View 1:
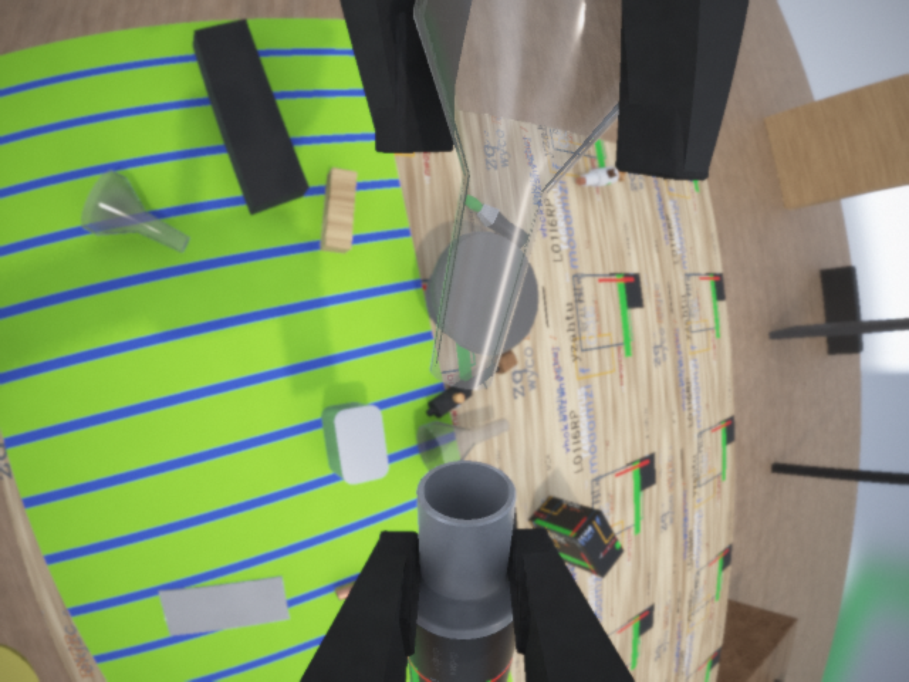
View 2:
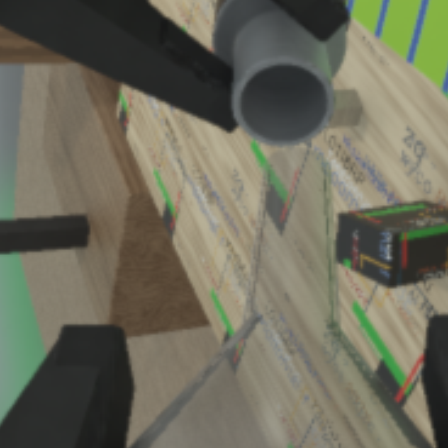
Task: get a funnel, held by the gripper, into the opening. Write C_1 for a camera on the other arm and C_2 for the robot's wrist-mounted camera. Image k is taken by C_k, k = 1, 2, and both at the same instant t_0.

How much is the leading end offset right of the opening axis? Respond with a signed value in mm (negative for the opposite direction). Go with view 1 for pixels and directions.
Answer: -1

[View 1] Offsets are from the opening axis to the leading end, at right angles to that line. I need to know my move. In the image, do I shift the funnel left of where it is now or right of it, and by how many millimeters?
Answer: Right of it, 1 mm

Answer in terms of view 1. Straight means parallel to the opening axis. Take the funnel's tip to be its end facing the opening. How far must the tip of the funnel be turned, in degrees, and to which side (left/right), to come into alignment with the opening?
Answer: 11 degrees, right

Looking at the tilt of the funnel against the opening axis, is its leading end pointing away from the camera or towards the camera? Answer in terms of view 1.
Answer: Towards

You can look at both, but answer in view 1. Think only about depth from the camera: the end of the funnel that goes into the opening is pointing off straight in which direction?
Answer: Toward the camera
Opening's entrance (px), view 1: (466, 489)
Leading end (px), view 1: (461, 375)
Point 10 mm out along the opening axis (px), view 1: (468, 446)
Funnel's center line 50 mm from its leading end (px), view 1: (534, 55)
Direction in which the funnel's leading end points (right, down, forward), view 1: [-0.21, 0.93, 0.31]
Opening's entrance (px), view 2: (284, 103)
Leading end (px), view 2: (297, 170)
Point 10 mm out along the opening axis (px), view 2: (285, 131)
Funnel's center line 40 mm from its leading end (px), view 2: (288, 400)
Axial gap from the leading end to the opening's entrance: 24 mm
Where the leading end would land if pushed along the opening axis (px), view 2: (290, 99)
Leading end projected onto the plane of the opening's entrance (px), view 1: (458, 488)

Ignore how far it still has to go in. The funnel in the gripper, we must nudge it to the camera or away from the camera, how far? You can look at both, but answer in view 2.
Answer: Away from the camera, 1 mm.

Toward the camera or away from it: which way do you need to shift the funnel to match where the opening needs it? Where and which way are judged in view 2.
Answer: Away
